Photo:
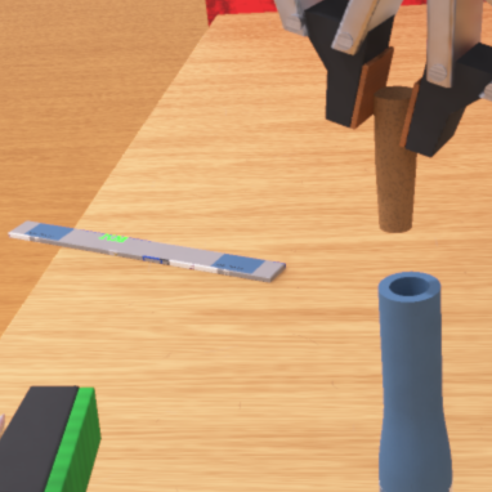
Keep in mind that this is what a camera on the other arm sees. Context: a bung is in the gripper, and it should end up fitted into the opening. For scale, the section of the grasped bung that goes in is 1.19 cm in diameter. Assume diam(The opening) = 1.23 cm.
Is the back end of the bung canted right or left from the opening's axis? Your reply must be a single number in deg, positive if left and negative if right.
-2
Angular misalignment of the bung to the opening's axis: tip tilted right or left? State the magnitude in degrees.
2° left
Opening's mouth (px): [409, 286]
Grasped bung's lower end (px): [395, 226]
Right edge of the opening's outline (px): [429, 285]
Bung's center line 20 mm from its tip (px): [395, 162]
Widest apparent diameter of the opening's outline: 40 px
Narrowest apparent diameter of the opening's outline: 19 px
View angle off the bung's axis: 66°
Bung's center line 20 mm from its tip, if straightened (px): [393, 162]
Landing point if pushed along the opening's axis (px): [398, 290]
